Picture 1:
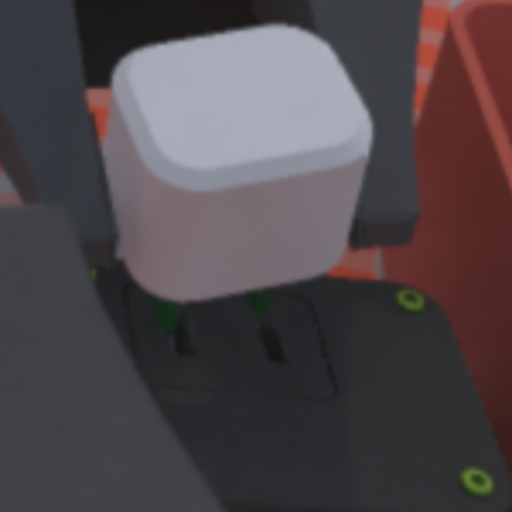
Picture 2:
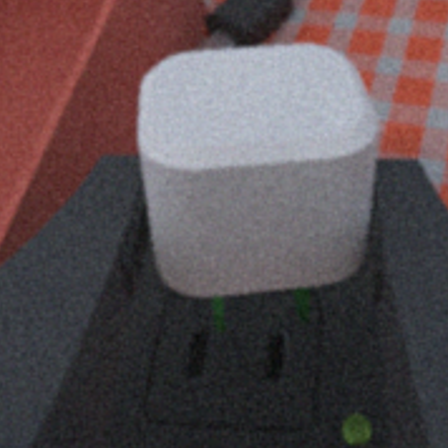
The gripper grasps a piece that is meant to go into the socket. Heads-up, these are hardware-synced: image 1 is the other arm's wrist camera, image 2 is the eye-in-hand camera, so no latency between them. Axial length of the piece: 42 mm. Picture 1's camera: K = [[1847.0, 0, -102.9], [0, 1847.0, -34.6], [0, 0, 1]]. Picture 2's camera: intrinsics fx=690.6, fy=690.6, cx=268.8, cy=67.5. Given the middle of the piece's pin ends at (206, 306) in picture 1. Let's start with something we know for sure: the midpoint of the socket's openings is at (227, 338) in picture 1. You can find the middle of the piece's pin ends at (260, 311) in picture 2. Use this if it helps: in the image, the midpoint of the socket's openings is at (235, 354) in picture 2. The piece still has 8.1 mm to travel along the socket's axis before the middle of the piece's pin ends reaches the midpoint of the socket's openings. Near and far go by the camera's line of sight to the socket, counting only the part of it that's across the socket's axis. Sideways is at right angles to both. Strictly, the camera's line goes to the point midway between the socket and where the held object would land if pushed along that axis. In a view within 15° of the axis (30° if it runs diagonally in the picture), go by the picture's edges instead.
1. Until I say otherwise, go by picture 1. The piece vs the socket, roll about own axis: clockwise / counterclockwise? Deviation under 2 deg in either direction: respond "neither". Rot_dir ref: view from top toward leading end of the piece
counterclockwise
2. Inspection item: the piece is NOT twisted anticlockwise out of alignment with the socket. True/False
False
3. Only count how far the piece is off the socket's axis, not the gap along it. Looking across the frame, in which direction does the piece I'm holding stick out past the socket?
To the left.
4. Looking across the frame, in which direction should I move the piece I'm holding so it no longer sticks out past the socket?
To the right.
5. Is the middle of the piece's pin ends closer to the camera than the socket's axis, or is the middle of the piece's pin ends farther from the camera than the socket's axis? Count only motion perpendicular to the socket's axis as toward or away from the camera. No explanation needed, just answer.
closer
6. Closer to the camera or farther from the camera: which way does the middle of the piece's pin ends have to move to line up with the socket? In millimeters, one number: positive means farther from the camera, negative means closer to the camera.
+4.8
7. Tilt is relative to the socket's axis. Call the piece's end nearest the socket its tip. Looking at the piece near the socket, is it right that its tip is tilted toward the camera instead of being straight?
No
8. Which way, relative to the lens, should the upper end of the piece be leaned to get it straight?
Away from the lens
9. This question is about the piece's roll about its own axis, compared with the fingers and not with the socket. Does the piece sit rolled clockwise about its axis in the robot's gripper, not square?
no
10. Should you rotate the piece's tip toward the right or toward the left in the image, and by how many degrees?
Toward the left, 2°
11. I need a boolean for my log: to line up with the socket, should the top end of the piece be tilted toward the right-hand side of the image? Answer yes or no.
yes
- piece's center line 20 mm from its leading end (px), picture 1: (222, 211)
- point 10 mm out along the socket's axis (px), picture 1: (242, 282)
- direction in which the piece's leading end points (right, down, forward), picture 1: [0.01, 0.73, 0.69]
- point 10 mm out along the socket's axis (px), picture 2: (222, 327)
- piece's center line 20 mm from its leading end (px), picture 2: (257, 218)
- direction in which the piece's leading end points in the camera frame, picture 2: [0.01, 0.84, 0.54]
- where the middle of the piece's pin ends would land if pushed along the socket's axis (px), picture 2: (268, 333)
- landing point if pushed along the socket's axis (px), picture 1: (194, 352)
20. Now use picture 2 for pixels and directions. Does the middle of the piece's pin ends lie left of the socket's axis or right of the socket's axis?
right
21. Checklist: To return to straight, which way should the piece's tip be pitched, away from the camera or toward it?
The tip should be pitched 9° away from the camera.
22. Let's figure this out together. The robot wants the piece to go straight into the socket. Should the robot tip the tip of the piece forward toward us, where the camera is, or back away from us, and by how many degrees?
Back away from us, 9 degrees.
